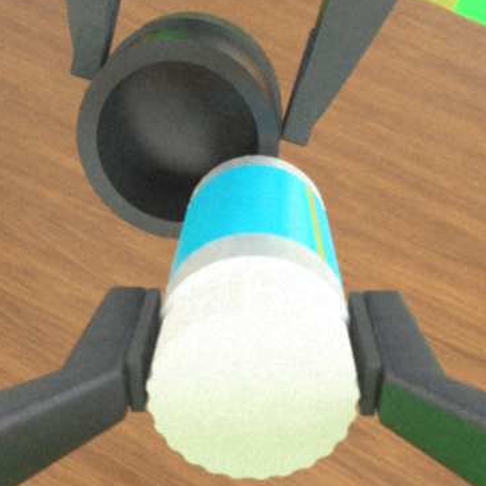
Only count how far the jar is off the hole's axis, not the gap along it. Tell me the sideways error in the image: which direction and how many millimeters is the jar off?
Right, 20 mm
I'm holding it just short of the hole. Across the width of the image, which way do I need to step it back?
To the left.
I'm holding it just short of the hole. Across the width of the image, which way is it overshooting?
To the right.
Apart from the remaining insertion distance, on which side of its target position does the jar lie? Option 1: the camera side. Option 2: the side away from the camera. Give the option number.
2
